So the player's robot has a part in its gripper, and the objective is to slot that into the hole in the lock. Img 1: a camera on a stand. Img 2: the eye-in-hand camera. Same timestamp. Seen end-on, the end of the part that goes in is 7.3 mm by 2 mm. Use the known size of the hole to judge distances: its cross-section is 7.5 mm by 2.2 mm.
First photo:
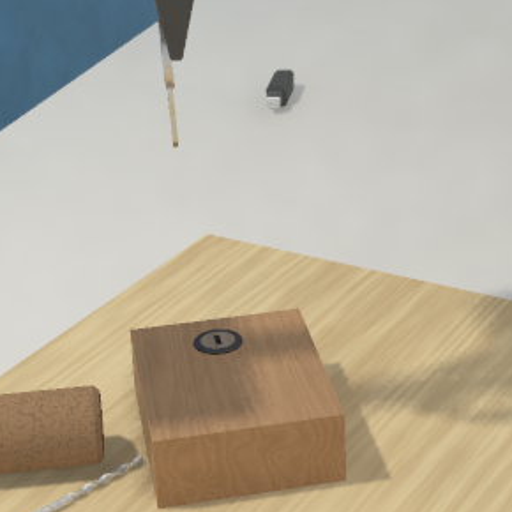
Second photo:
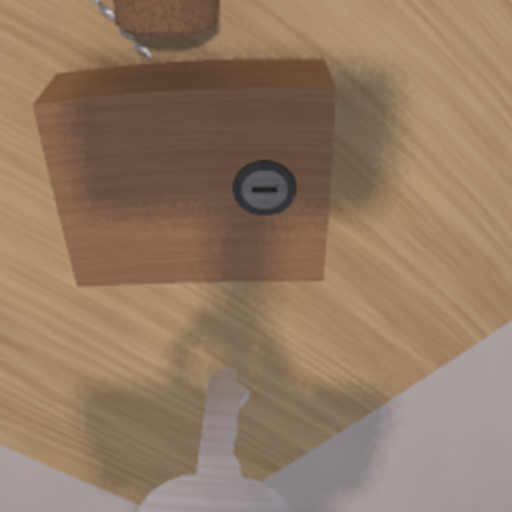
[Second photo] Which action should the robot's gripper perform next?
Tilt the part's back end 2° to the right and 2° away from the viewer, pivoting on its tip. Roll it 3° anticlockwise, as seen from its back end. Move the part 8.1 mm to the right and 11.6 mm away from the viewer. Then guide it straight in.
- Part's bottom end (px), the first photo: (175, 145)
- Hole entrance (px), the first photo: (217, 340)
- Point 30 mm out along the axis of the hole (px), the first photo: (213, 269)
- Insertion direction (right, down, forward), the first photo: [0.02, 0.93, 0.36]
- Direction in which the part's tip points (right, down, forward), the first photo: [0.05, 0.91, 0.40]
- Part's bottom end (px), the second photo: (230, 371)
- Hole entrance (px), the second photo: (264, 189)
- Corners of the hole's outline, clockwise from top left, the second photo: (251, 186), (277, 186), (277, 193), (251, 193)
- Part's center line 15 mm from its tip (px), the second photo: (224, 437)
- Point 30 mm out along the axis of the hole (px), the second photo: (267, 248)
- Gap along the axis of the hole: 84.1 mm
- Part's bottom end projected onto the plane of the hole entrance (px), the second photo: (235, 155)
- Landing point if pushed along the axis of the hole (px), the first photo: (190, 354)
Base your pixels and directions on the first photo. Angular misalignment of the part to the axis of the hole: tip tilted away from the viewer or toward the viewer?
Away
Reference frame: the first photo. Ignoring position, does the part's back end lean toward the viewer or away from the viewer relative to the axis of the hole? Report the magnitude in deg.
3° toward
